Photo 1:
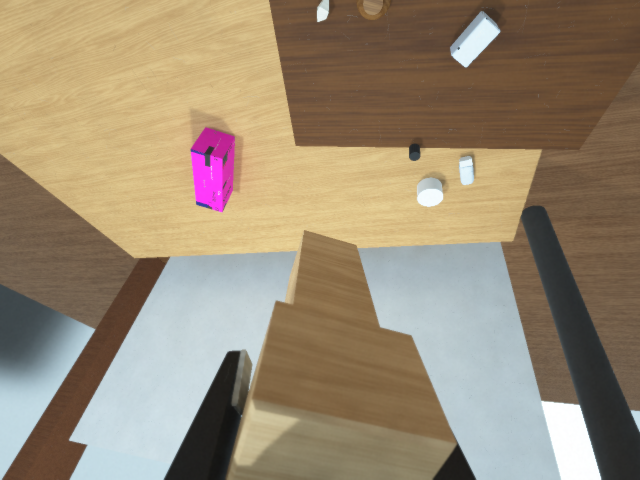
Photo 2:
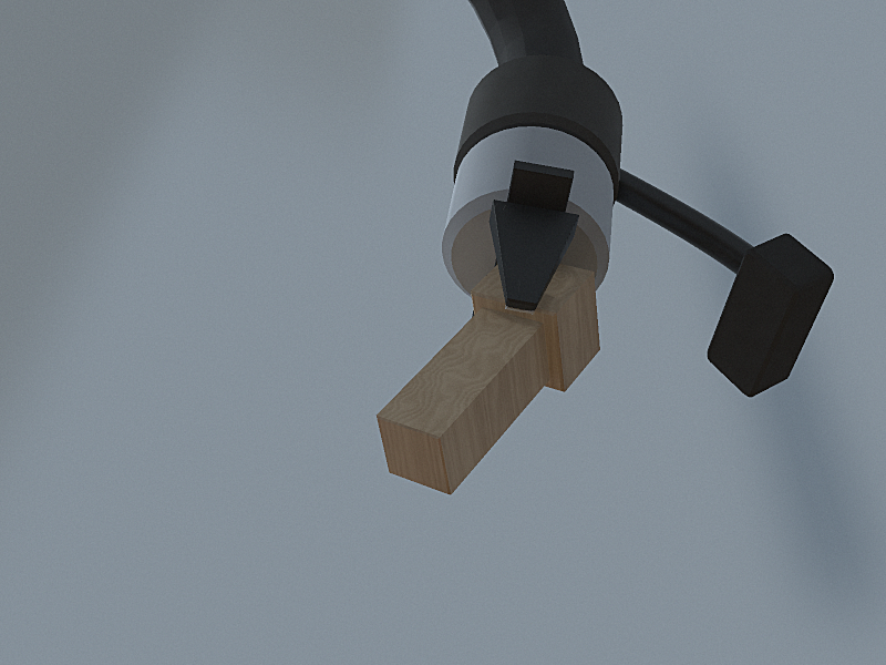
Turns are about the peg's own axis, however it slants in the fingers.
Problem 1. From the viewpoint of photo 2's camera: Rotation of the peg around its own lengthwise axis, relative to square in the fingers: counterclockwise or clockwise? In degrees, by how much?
17° counterclockwise
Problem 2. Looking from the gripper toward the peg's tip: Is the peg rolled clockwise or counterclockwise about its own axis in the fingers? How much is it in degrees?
17° clockwise
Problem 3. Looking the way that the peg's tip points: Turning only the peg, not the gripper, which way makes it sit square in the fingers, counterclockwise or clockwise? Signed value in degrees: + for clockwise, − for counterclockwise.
-17
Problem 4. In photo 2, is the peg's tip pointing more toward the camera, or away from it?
Toward
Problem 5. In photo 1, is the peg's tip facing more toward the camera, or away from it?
Away
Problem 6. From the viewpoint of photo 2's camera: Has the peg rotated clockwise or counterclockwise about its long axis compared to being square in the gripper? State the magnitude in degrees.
17° counterclockwise
